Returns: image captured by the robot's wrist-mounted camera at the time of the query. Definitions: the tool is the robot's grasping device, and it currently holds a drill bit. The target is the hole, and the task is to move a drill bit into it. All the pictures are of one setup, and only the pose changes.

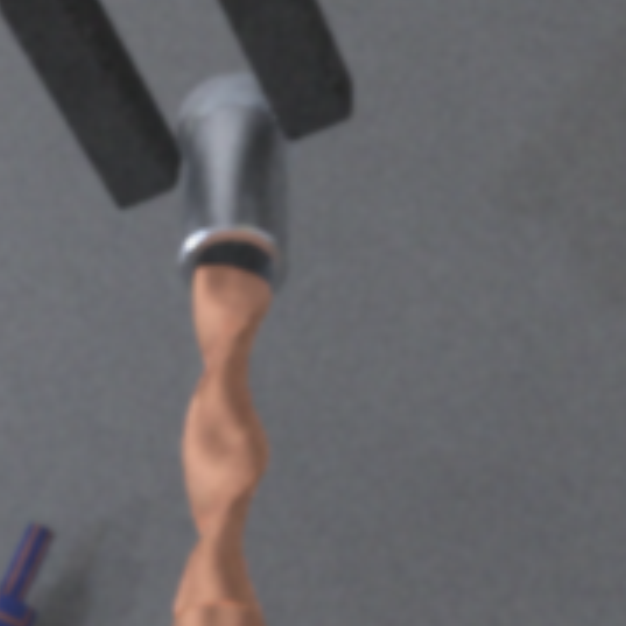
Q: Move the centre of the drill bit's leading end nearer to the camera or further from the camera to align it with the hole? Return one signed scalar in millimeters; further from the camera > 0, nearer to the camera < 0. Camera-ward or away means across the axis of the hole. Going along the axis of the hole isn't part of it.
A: 0.0
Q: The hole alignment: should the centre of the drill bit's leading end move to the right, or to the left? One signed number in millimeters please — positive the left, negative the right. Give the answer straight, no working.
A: 0.0
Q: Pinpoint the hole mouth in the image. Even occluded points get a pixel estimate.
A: [233, 269]

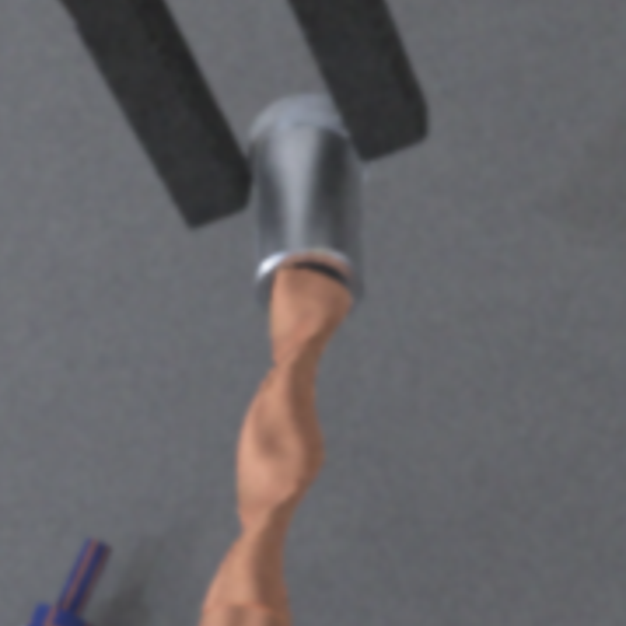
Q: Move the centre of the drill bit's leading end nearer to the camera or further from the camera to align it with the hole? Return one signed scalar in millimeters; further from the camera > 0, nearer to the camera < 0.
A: 1.6
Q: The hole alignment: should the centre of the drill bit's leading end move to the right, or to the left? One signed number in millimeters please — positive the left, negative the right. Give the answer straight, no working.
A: 0.6
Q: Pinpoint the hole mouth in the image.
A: [309, 291]

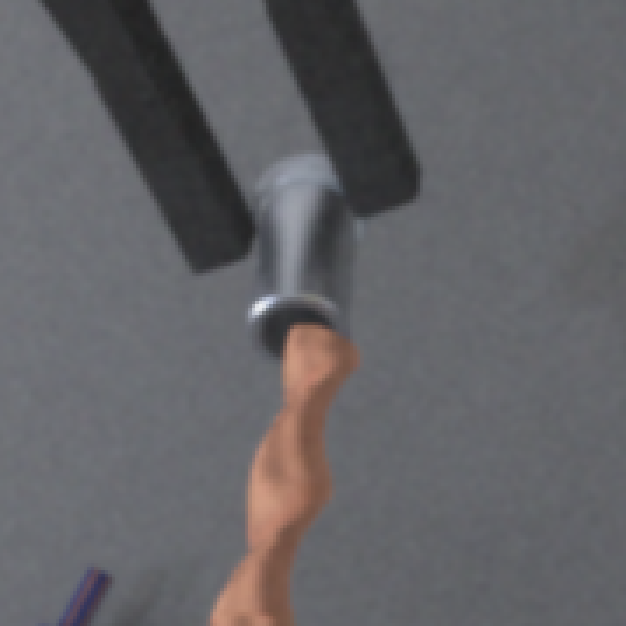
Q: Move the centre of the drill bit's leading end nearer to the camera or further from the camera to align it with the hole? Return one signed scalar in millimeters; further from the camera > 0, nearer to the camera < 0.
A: 3.1
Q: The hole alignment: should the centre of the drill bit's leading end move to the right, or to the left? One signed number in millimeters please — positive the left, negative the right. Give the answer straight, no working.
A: 3.7
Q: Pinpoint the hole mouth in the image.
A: [297, 334]

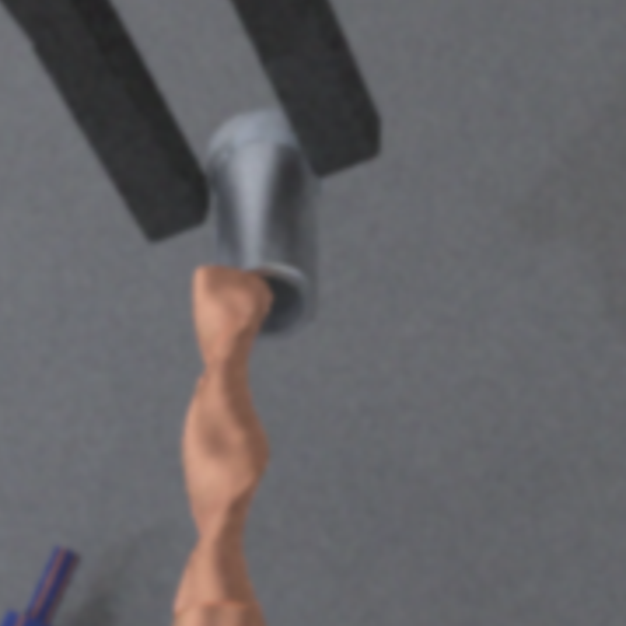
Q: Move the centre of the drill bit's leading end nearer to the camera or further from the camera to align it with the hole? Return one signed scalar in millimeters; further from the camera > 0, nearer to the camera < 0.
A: 4.4
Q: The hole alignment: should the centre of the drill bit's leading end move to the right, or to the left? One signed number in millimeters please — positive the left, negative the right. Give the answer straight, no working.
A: -3.9
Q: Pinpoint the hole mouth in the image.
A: [264, 305]

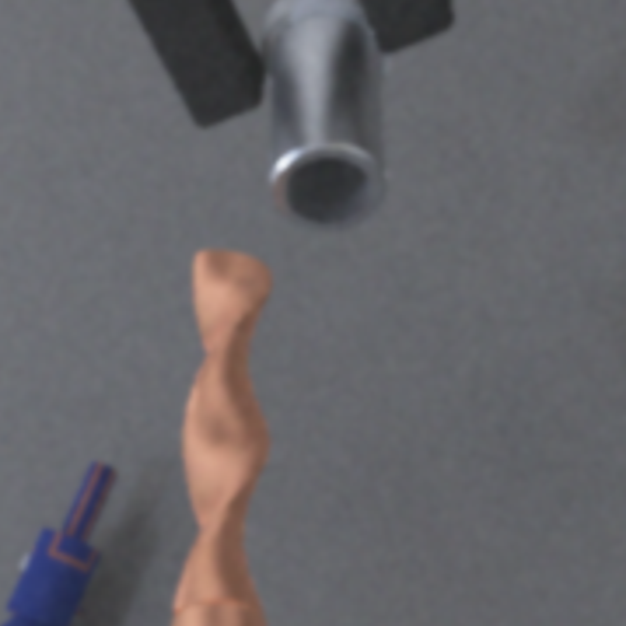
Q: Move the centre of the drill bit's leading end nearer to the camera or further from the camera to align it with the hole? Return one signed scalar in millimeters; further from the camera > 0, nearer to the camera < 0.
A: -8.5
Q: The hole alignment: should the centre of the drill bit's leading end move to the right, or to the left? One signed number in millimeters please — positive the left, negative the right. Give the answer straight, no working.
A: -10.9
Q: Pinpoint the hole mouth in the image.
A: [327, 191]

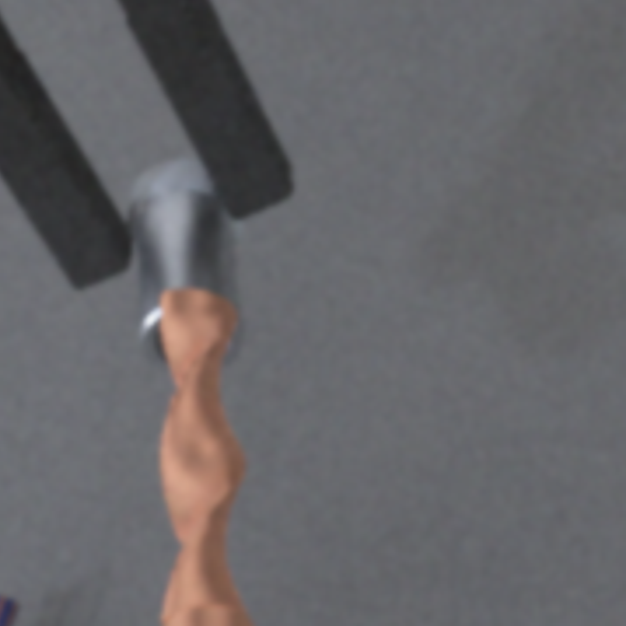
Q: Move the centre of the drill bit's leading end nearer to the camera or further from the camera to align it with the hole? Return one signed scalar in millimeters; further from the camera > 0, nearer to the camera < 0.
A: 8.7
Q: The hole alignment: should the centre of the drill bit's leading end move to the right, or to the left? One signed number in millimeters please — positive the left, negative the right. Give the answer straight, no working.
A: 1.2
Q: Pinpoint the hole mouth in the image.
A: [192, 341]
